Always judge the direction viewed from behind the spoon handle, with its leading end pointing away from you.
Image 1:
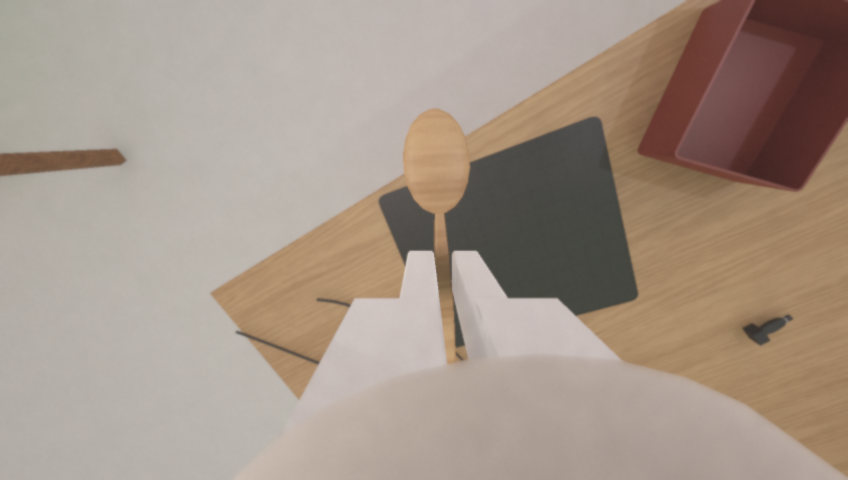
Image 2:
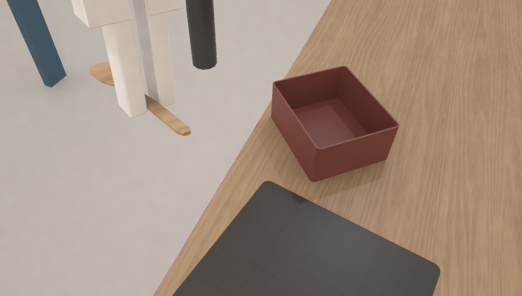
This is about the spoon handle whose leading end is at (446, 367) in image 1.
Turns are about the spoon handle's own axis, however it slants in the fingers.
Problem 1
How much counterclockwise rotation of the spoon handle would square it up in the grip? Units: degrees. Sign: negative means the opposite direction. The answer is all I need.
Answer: -10.1
